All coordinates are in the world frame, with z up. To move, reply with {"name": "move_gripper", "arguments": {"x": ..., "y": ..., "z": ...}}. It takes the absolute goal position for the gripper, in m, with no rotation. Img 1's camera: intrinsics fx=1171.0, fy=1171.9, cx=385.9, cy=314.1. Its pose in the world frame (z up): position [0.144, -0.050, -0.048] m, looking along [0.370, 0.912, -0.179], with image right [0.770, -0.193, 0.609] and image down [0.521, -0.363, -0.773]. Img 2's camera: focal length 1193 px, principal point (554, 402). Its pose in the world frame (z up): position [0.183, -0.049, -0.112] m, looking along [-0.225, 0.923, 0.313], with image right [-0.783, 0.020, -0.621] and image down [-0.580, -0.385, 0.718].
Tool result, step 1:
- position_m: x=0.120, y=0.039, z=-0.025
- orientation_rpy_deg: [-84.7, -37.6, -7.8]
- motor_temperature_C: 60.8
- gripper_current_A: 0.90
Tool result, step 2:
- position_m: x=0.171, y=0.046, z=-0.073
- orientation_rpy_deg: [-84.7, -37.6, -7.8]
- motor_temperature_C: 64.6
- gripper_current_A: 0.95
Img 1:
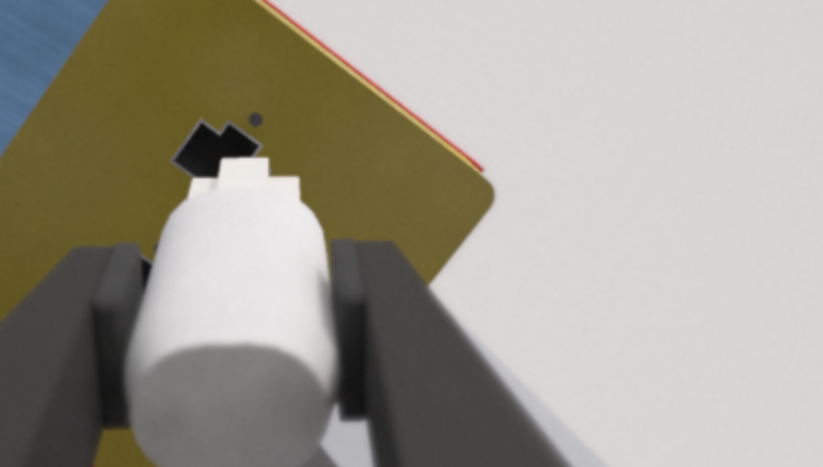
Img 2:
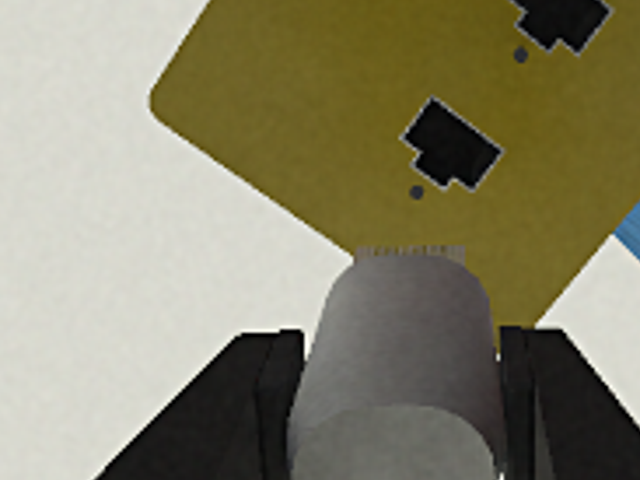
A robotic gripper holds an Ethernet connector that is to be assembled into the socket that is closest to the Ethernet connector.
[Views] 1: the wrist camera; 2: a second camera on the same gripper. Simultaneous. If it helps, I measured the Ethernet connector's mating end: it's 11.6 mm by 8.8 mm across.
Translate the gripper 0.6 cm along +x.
{"name": "move_gripper", "arguments": {"x": 0.177, "y": 0.046, "z": -0.073}}
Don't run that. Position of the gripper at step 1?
x=0.120, y=0.039, z=-0.025
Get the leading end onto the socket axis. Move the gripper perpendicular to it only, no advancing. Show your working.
Now at x=0.171, y=0.046, z=-0.073
Move by x=0.000, y=0.000, z=-0.005
x: 0.171 + 0.000 = 0.171
y: 0.046 + 0.000 = 0.046
z: -0.073 - 0.005 = -0.078
So: {"name": "move_gripper", "arguments": {"x": 0.171, "y": 0.046, "z": -0.078}}
